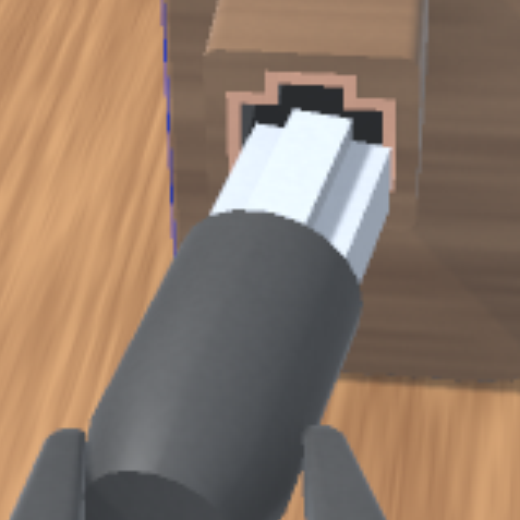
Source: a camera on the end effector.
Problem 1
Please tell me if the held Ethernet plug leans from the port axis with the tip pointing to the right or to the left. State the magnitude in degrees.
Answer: 11° right
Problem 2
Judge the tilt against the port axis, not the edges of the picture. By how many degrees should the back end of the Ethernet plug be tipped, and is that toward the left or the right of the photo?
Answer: 11°, toward the right.
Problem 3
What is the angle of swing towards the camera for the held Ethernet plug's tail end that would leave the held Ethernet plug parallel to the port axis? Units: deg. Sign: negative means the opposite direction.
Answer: 5
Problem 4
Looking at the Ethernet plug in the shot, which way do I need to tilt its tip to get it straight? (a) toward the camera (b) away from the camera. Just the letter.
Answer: b
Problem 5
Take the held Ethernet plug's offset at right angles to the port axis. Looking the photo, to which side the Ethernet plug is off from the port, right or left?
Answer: Right
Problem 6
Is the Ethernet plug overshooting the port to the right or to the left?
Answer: right
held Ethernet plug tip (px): (323, 164)
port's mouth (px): (311, 141)
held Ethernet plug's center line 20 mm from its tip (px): (252, 322)
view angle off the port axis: 34°
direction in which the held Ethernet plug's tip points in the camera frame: [0.35, -0.52, 0.78]
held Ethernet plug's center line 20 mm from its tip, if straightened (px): (302, 315)
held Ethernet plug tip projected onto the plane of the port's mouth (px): (326, 142)
